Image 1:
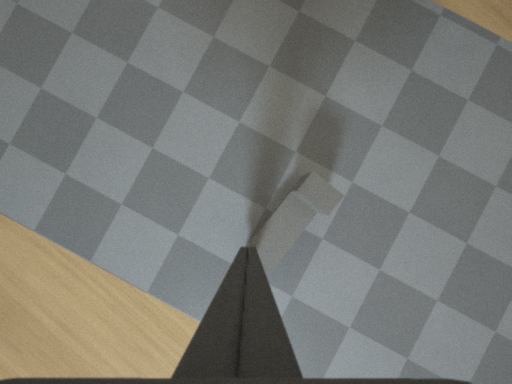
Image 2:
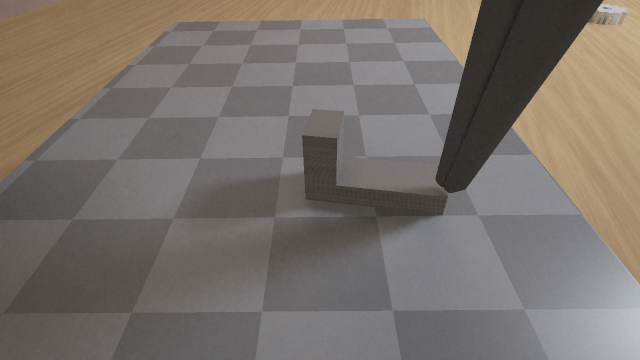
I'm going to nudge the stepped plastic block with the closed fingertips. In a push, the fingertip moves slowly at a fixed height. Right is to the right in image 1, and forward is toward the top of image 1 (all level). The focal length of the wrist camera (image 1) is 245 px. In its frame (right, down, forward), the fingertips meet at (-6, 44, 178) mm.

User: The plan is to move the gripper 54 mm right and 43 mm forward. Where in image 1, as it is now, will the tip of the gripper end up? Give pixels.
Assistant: (322, 192)

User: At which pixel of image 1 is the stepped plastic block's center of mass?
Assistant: (296, 212)

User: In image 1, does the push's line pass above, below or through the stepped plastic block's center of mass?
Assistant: Through it

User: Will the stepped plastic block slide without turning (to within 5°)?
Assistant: Yes

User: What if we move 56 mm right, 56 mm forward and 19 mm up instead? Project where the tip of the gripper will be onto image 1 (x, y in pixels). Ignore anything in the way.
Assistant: (333, 173)
